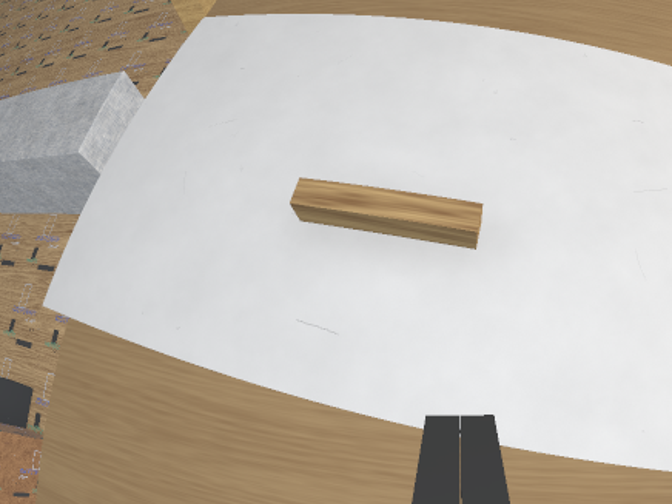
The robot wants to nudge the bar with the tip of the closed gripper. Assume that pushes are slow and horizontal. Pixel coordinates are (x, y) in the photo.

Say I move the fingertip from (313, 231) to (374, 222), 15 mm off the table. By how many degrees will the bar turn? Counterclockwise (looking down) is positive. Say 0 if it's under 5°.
0
